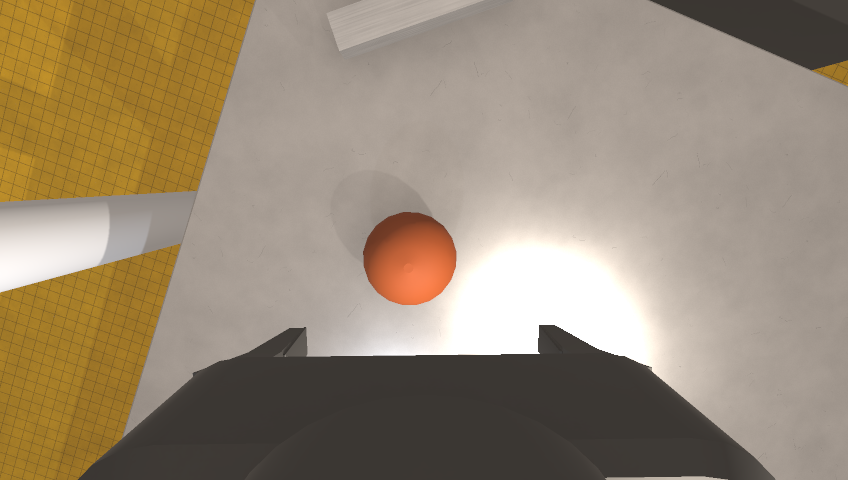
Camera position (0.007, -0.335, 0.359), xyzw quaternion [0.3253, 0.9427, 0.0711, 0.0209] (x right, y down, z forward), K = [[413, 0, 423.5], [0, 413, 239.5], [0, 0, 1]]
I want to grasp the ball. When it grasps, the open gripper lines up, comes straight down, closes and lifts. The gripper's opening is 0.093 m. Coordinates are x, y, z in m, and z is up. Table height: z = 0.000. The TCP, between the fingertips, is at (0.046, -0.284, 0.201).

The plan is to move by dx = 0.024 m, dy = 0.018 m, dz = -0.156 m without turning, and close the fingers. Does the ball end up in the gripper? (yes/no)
no
